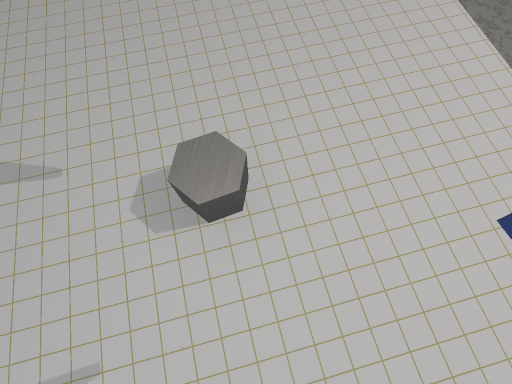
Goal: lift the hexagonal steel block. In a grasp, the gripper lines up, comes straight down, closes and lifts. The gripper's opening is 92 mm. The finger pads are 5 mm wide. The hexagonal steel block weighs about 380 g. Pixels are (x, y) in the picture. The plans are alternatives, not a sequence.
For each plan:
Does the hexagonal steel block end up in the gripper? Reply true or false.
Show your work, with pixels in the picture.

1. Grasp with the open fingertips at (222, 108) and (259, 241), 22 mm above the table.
Way in: clear.
The fingers overlap it by 13 mm from their tips.
They meet a corner or a slope.
That's too steep for friction to hold.
Answer: false

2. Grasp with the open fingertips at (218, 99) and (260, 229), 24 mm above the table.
Way in: clear.
The fingers overlap it by 11 mm from their tips.
They meet a corner or a slope.
That's too steep for friction to hold.
Answer: false

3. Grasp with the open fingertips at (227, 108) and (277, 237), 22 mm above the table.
Way in: clear.
The fingers overlap it by 13 mm from their tips.
They meet a corner or a slope.
That's too steep for friction to hold.
Answer: false

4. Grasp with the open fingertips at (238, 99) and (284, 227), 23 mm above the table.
Way in: clear.
Between the pads: nothing. They close 6 mm to the side of it.
Answer: false

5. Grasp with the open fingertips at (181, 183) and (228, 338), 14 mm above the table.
Way in: a finger hits the hexagonal steel block at (174, 159).
Answer: false
